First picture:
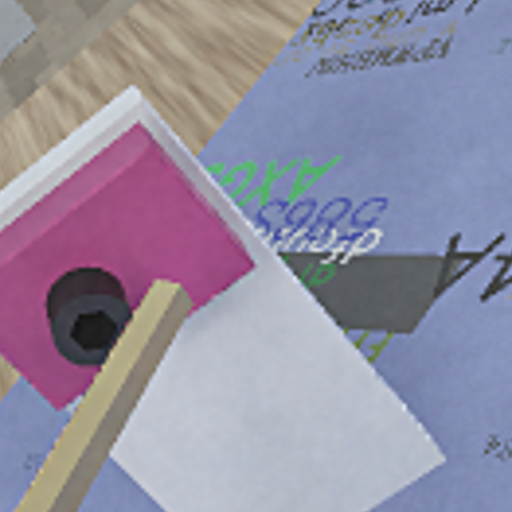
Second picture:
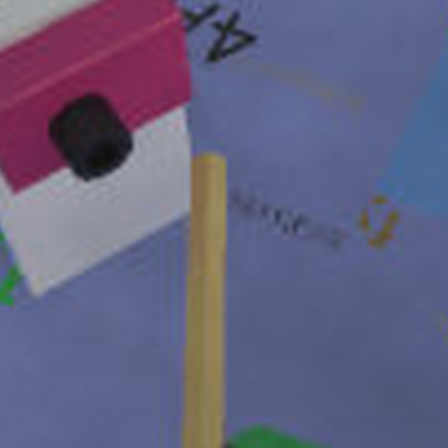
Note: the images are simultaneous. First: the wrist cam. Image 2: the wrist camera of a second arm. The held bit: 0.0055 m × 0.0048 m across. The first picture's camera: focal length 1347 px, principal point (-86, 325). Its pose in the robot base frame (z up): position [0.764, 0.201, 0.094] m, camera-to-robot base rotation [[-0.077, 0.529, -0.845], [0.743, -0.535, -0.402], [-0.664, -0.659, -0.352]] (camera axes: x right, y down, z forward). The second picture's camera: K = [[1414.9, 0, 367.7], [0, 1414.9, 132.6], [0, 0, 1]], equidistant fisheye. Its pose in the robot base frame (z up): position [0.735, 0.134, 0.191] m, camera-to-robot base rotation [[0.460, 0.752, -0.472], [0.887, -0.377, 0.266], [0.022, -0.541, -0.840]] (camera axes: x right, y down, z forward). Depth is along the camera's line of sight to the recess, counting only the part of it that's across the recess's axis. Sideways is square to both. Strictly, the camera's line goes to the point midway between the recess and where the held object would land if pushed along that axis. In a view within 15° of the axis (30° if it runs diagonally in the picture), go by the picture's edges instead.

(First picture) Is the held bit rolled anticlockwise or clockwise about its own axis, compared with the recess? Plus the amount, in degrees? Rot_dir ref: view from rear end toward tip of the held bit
5° clockwise
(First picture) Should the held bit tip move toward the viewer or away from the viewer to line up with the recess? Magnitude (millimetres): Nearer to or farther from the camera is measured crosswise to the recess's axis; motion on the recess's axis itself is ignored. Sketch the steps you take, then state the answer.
The first picture: tip at (170, 297), recess at (93, 331)
The second picture: tip at (209, 162), recess at (103, 156)
Let g be the gap along the axis, d the offset away from the first picture's camera, and s the offset to the right in the first picture
s ≈ 9.4 mm
In the first picture it looks -1.4 mm out along the axis: 0.48 g + 0.87 d - 0.05 s = -1.4
In the second picture it looks 8.8 mm out along the axis: 0.85 g + 0.45 d + 0.27 s = 8.8
Solving: g = 11.2 mm, d = -7.3 mm
Answer: 7.3 mm away
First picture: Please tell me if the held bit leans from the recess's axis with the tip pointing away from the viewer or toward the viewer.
Toward
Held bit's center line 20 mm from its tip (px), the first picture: (101, 416)
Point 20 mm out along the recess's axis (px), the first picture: (117, 418)
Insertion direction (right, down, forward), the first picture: [-0.01, -0.46, 0.89]
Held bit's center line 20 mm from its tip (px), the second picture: (206, 282)
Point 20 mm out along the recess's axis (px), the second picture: (173, 261)
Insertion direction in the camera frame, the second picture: [-0.56, -0.70, 0.44]
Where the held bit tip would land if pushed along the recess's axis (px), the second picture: (170, 106)
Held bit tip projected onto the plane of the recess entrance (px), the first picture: (153, 255)
